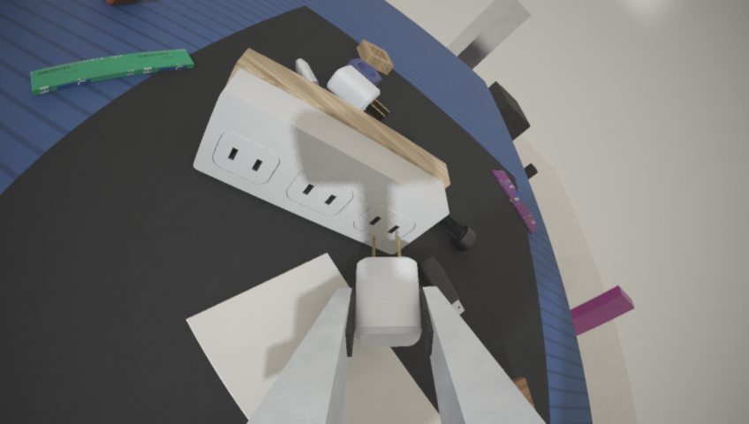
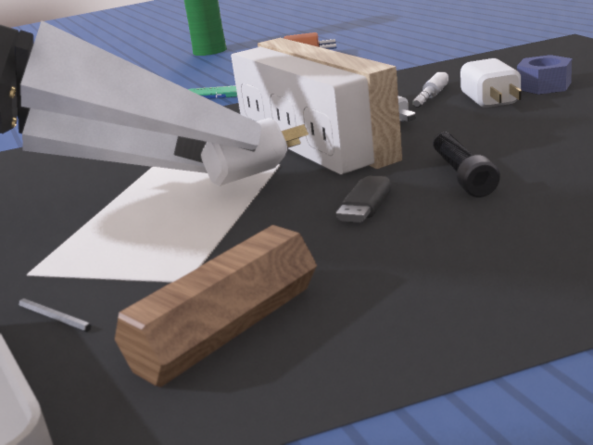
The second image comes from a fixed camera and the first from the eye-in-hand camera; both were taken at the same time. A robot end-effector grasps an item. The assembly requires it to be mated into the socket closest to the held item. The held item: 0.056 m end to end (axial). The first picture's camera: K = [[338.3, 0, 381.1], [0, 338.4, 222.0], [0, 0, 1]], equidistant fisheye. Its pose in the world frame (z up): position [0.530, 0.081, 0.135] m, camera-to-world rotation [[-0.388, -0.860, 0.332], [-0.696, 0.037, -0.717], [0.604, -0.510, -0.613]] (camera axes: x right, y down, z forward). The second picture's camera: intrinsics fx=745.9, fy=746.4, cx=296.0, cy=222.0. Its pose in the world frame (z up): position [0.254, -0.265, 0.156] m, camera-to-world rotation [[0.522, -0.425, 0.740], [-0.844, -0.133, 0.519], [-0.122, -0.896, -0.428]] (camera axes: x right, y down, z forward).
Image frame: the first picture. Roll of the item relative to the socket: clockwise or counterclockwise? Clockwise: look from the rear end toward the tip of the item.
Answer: Counterclockwise
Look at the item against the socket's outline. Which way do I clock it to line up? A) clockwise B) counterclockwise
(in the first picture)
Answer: A
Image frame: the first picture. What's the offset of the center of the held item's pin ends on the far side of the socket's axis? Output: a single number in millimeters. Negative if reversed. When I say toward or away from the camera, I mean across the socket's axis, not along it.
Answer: -0.9
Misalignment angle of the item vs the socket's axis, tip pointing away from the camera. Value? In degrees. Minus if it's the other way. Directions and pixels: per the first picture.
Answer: 0
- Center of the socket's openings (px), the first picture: [384, 225]
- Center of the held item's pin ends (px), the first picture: [386, 239]
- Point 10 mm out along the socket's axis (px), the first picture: [384, 240]
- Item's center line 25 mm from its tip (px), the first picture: [387, 280]
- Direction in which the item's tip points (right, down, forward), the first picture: [-0.01, -0.77, 0.63]
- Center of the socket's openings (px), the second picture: [318, 131]
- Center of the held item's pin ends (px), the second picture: [302, 134]
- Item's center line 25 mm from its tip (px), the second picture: [262, 146]
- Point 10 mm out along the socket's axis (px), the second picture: [302, 136]
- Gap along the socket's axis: 10.1 mm
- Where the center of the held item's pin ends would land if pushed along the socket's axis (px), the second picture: [318, 129]
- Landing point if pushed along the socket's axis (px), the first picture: [385, 224]
